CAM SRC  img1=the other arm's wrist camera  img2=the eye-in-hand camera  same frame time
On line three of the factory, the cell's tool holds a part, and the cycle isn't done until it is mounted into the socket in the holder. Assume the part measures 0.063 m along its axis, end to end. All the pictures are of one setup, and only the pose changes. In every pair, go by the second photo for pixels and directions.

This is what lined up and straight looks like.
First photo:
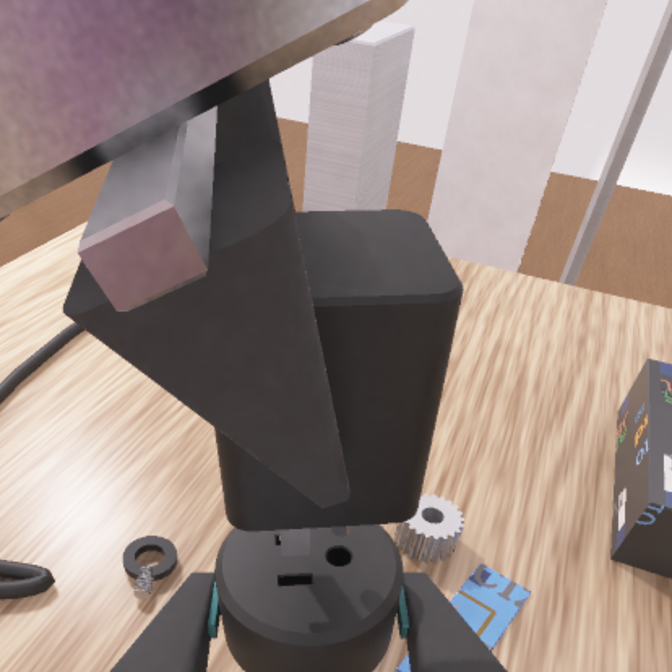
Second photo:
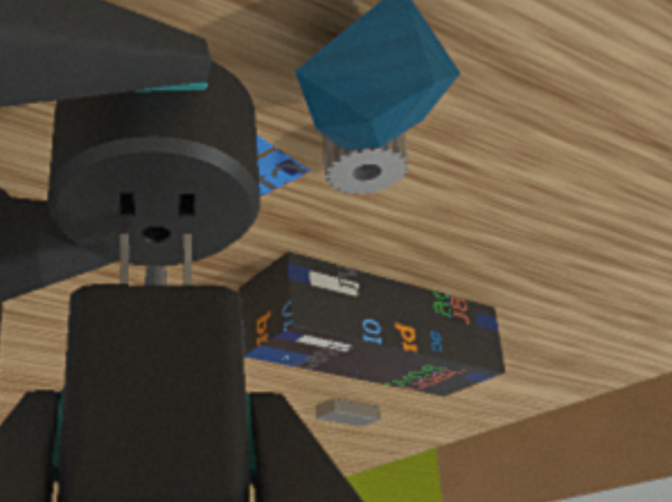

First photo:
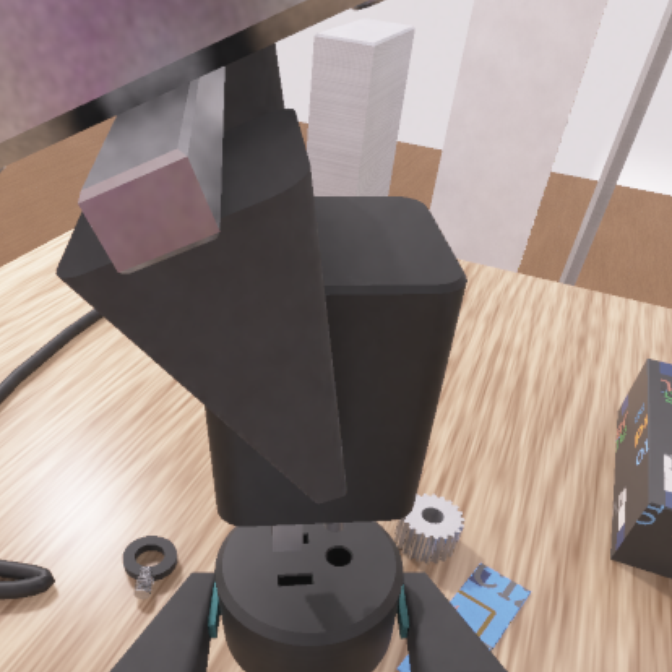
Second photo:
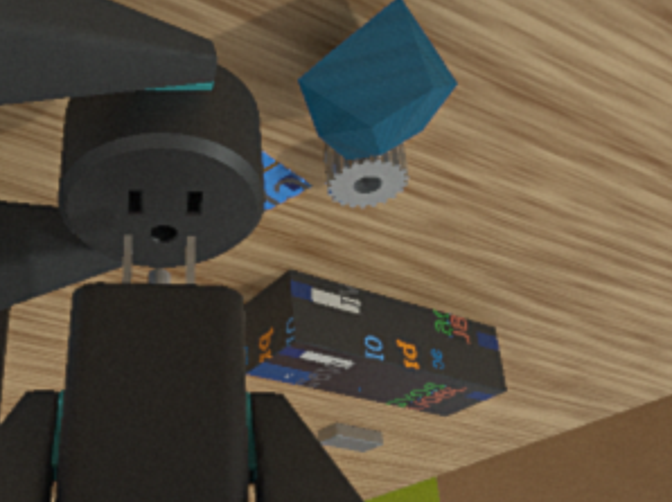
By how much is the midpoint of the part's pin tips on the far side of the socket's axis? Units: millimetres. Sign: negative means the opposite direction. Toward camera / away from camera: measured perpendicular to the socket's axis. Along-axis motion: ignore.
-1.8

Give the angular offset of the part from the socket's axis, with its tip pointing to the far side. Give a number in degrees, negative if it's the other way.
-1

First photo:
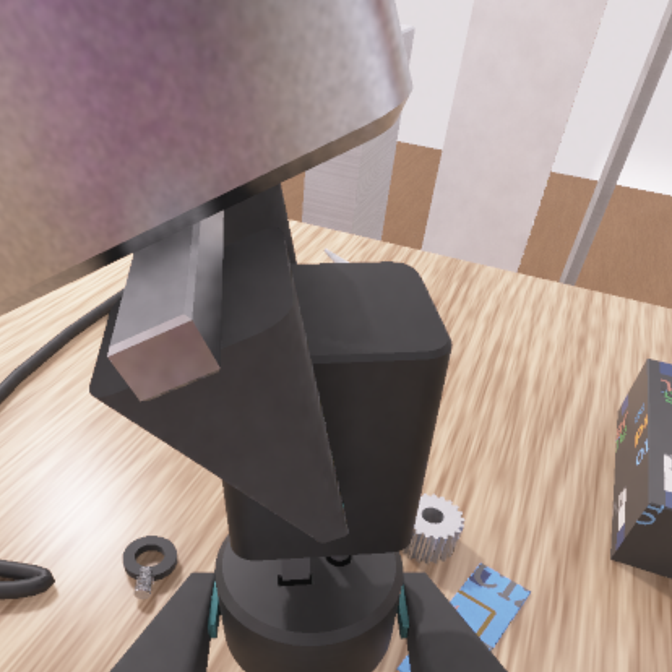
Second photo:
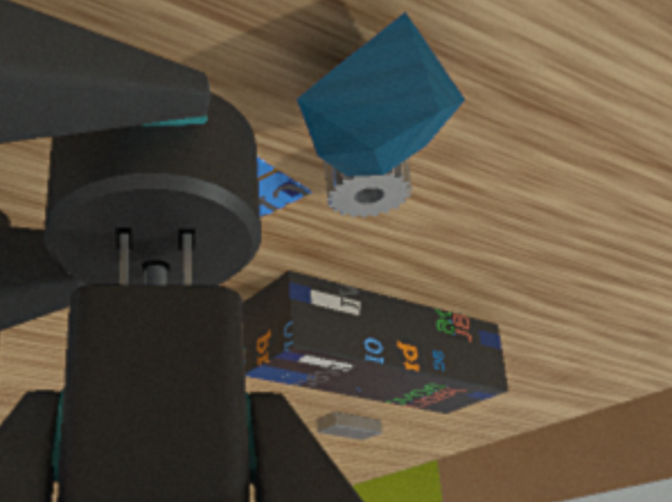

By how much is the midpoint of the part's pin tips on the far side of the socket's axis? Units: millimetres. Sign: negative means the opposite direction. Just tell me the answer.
+0.1

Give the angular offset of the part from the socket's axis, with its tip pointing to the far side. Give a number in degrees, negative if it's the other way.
0

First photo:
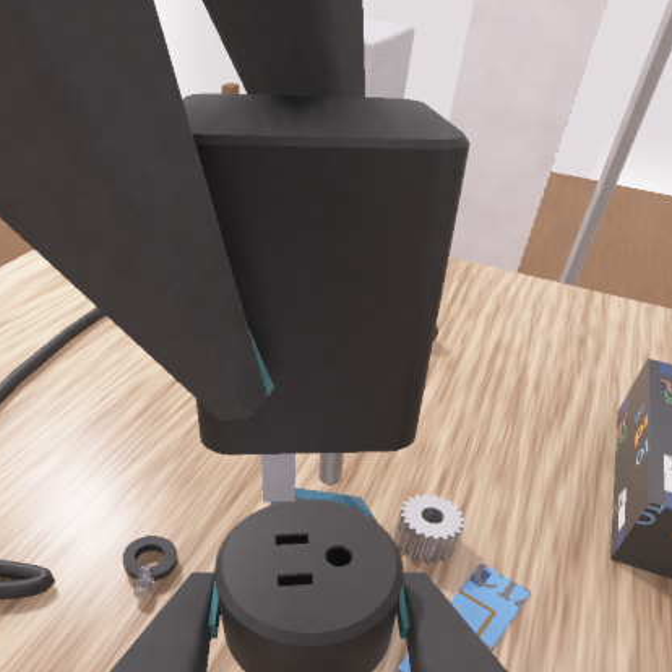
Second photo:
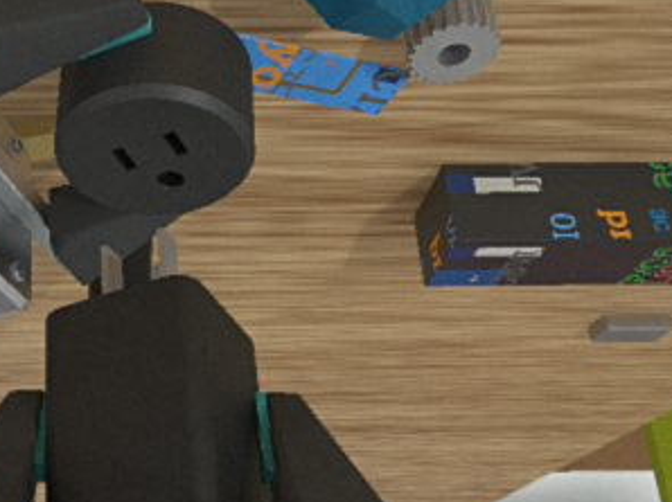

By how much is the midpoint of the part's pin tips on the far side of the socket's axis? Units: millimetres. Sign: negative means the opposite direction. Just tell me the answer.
-2.7

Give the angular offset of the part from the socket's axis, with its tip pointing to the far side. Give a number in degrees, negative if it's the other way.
0

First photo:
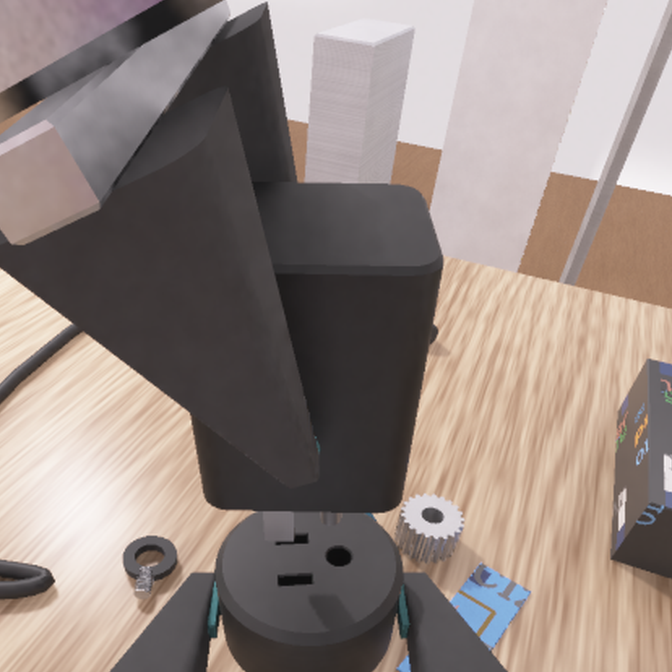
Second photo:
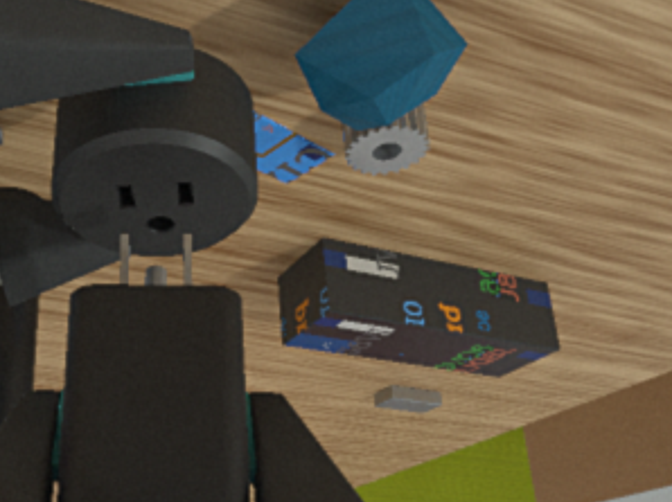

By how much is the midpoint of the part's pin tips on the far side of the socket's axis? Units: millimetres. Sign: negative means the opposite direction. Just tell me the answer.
-2.7

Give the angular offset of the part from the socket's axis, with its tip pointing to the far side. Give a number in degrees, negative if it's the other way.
0

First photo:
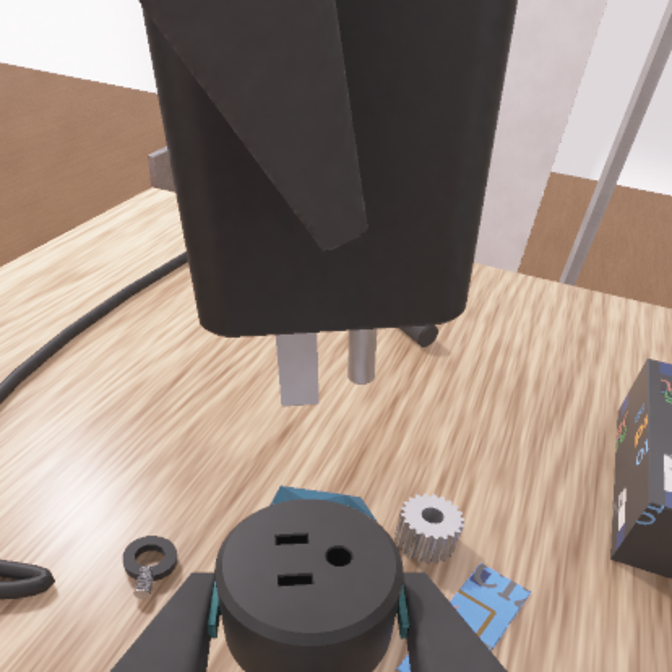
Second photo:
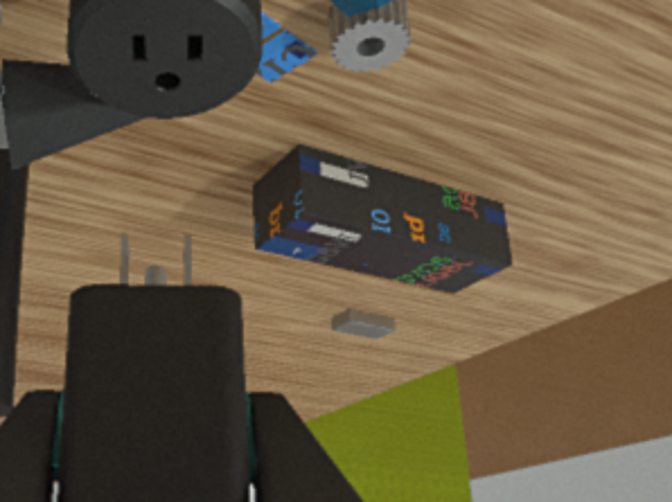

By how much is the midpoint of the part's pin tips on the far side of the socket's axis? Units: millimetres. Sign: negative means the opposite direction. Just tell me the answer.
+1.2

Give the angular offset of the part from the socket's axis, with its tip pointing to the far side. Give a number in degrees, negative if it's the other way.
+3
